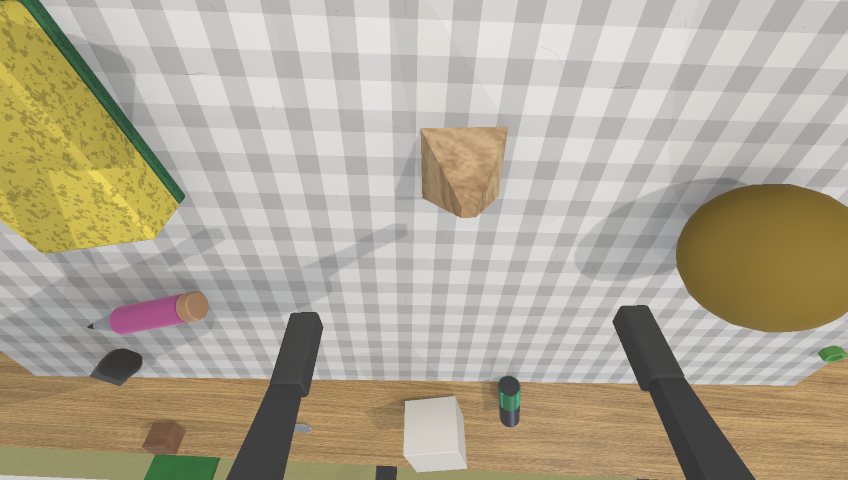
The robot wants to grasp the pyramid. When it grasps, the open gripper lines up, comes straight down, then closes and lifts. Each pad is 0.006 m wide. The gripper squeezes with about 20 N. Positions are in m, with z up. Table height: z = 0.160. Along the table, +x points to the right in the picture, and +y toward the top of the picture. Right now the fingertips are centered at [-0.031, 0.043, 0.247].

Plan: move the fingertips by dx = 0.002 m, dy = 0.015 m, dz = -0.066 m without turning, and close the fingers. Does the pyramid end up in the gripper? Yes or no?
No

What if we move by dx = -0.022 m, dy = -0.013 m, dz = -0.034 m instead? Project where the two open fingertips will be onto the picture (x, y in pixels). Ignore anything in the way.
[287, 264] and [513, 258]

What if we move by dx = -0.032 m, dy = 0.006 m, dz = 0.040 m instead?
[126, 465] and [539, 459]

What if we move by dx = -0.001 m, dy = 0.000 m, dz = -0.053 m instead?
[344, 208] and [563, 202]

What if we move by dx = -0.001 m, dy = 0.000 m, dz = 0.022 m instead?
[301, 390] and [642, 384]
